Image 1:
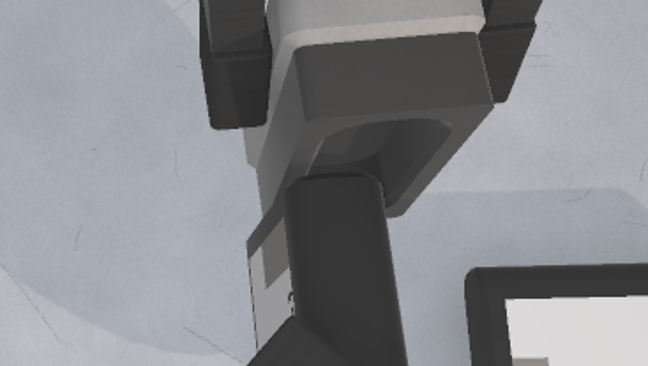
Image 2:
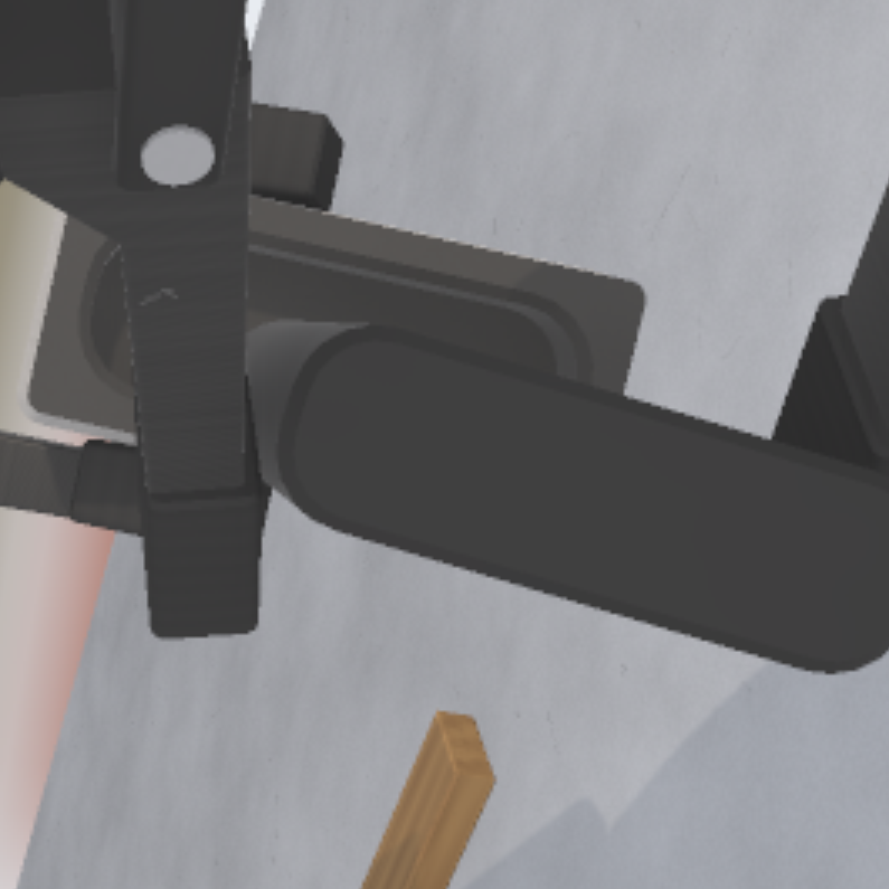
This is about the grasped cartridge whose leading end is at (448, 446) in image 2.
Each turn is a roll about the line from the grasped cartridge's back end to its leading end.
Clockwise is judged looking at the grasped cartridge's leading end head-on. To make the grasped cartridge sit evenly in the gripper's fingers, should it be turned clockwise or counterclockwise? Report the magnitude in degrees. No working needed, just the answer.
Clockwise, 21°
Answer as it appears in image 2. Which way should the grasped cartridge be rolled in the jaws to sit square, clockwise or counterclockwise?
Counterclockwise
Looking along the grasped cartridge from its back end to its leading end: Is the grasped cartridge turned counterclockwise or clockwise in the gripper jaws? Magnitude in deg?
Clockwise, 21°
